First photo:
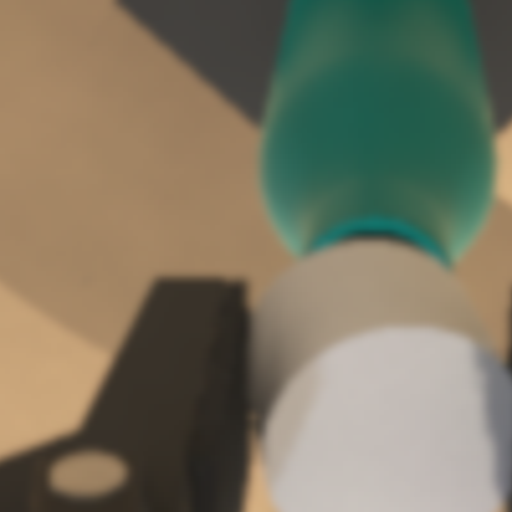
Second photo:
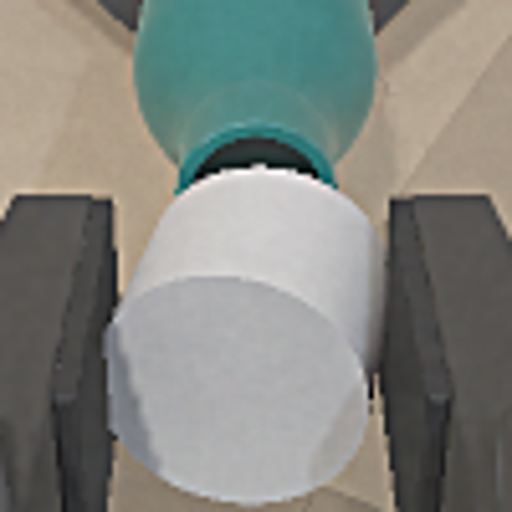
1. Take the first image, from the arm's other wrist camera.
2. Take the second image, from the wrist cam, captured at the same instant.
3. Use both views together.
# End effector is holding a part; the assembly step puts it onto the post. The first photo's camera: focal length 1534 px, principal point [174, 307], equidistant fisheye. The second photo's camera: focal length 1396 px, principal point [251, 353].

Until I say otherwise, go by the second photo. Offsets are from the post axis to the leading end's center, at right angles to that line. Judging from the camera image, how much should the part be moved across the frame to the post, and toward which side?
1 mm toward the left
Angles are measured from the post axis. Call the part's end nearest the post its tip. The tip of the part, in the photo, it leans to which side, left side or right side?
right
